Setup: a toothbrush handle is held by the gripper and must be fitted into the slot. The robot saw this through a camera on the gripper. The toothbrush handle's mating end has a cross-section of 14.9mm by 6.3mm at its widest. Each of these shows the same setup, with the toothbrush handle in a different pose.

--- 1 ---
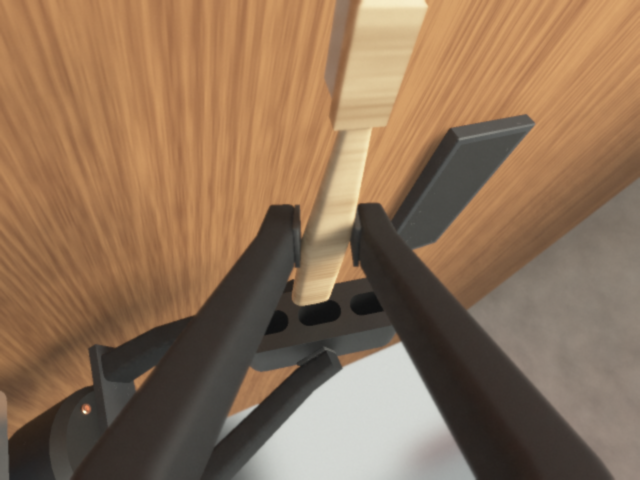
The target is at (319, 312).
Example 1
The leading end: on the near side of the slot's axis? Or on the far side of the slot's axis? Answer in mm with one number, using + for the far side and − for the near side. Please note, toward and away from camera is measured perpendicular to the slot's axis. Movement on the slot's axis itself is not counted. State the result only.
2.0
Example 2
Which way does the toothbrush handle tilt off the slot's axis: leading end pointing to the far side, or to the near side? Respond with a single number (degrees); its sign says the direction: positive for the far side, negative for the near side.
-3.0
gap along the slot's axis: 10.0 mm

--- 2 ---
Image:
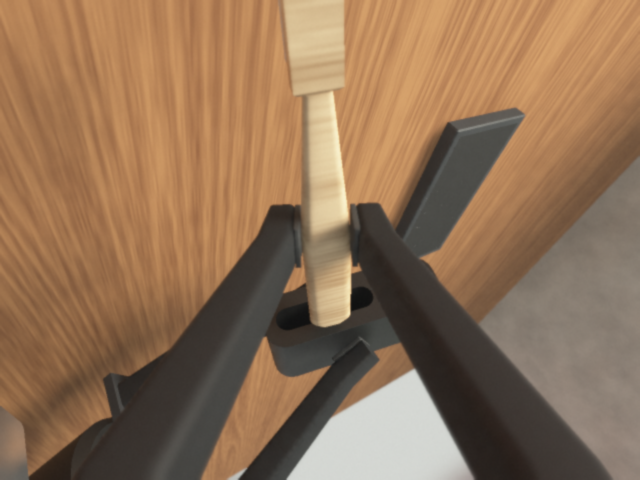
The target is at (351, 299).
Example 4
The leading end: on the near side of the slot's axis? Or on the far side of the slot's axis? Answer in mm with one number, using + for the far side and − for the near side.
-11.5
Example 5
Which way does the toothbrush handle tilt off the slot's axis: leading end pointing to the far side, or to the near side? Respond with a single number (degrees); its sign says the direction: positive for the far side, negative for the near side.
-7.9
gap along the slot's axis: 3.9 mm

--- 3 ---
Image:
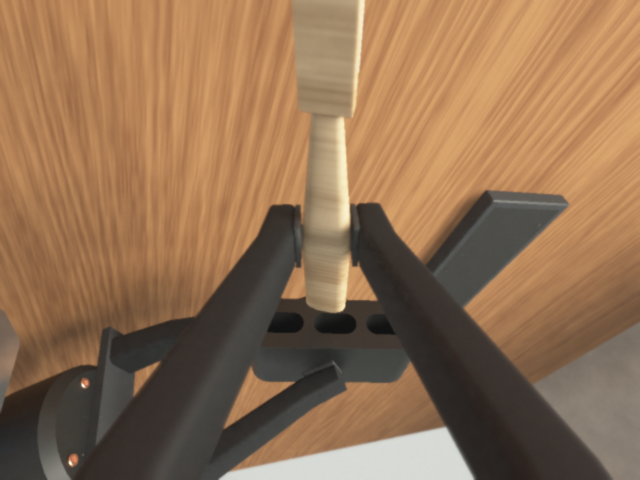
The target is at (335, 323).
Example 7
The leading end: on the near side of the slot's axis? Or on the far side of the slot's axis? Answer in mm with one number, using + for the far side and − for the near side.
-1.1
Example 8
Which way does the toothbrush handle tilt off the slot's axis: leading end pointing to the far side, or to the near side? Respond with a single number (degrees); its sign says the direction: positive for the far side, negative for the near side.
5.1
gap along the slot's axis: 13.5 mm

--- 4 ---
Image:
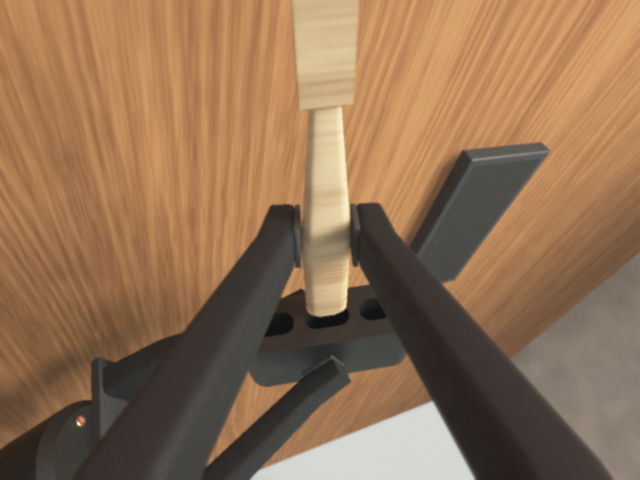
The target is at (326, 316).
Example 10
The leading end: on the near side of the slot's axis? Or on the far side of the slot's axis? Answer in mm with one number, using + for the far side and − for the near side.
-0.1
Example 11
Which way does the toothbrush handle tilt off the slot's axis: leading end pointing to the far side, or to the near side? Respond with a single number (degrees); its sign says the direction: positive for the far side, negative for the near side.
0.0
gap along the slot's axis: 4.6 mm

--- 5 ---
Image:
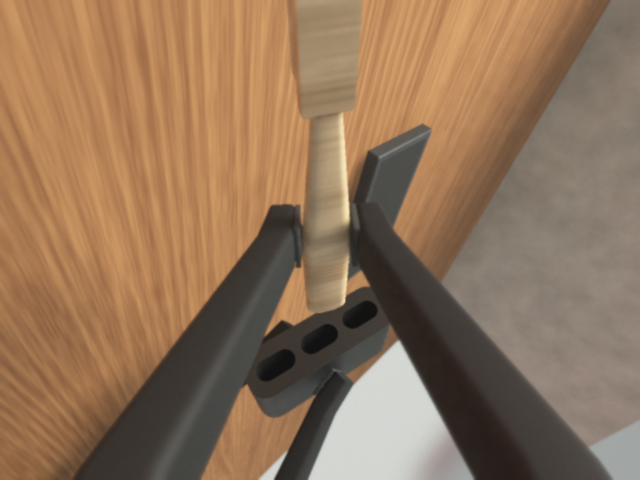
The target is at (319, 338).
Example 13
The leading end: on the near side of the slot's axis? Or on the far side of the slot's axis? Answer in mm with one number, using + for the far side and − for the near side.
1.6
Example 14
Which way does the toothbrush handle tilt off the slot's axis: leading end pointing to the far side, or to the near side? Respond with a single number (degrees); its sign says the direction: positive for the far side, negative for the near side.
0.0
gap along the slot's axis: 28.9 mm
